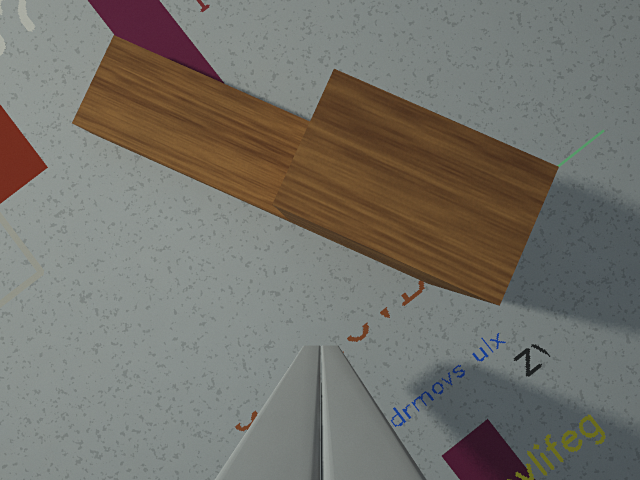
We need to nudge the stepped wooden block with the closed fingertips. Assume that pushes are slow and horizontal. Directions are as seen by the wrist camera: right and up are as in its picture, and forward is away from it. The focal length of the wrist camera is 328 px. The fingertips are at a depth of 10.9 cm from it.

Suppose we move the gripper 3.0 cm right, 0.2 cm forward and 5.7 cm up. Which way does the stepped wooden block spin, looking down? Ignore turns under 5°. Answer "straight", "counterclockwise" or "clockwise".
counterclockwise

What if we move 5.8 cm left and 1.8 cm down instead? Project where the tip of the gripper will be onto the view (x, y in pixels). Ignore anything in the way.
(146, 416)

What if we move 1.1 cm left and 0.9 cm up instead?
(288, 334)
